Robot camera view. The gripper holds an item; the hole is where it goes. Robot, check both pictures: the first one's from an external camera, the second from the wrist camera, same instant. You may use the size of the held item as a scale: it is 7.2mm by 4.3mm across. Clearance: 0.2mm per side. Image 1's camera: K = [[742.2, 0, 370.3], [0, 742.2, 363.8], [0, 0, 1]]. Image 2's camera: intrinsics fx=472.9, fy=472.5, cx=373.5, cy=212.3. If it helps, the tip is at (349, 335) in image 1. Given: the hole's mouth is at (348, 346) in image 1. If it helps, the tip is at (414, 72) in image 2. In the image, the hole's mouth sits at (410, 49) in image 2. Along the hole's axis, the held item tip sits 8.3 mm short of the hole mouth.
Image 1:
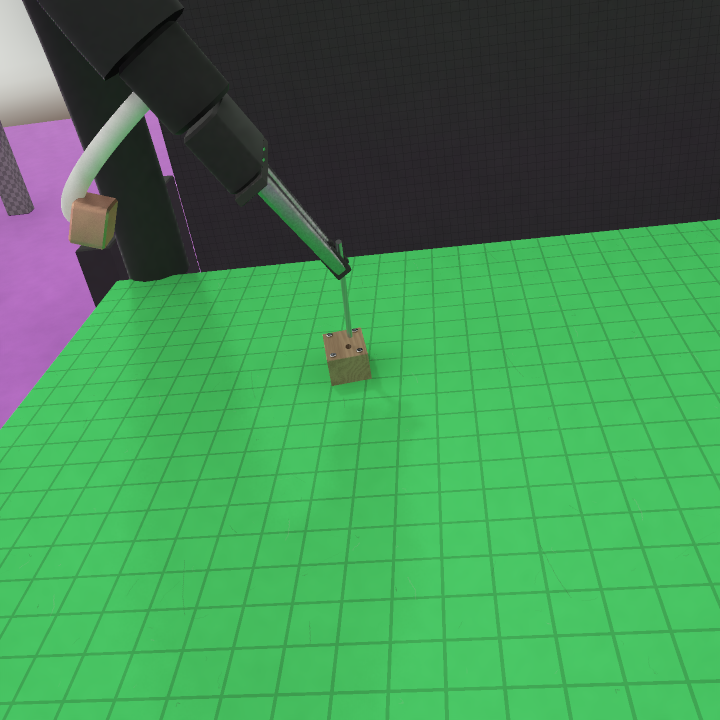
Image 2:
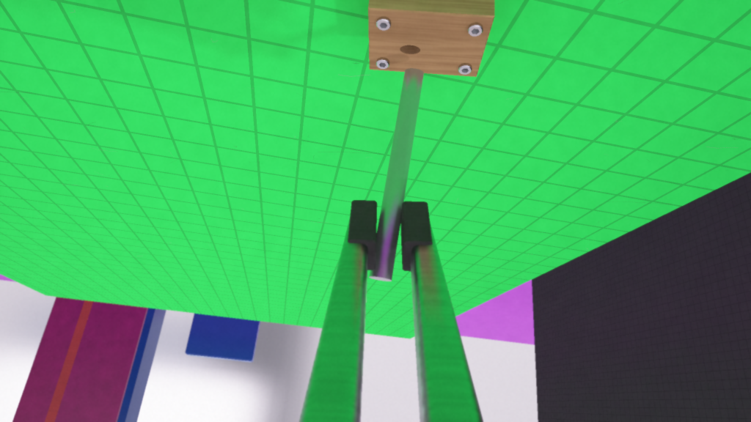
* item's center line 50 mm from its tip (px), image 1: (342, 278)
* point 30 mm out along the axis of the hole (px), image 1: (342, 312)
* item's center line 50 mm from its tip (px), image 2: (394, 193)
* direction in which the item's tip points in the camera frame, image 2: [0.16, -0.92, 0.35]
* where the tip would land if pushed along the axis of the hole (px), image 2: (415, 54)
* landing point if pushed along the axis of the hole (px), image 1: (351, 344)

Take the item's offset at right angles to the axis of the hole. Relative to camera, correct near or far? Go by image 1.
Near

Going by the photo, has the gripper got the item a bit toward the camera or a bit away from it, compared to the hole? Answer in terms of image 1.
A bit away from the camera, 2 mm.

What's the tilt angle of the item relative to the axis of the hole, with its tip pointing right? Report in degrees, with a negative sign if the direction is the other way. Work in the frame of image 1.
-2

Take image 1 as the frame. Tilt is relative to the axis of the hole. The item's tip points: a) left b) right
a

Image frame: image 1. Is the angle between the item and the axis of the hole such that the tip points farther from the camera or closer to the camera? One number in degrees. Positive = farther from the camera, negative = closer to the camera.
4

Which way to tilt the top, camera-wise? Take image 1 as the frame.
Away from the camera.

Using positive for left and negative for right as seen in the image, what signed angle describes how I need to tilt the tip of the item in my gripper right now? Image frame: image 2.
5°

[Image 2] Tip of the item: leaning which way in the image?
Right
